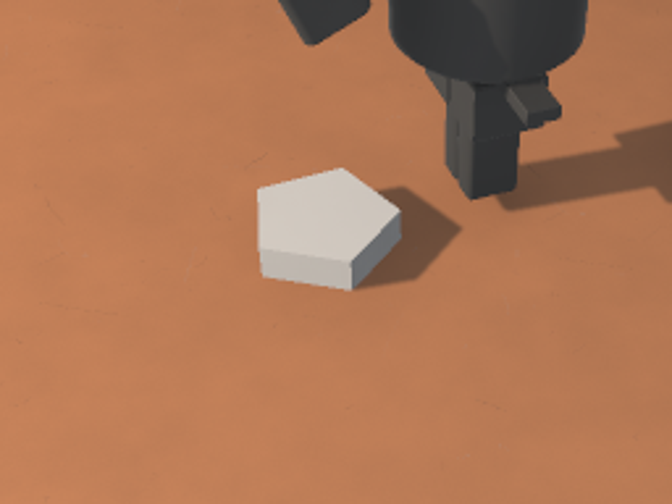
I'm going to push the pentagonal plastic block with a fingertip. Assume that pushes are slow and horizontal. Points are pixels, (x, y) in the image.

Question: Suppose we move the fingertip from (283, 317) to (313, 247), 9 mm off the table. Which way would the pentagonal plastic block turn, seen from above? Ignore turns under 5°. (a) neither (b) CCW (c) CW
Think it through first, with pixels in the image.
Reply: In the image, it goes mostly up.
The center of mass is at (323, 228).
The push's line passes through the center of mass.
Pushing up, through the center of mass, slides it with almost no turn.
Answer: a
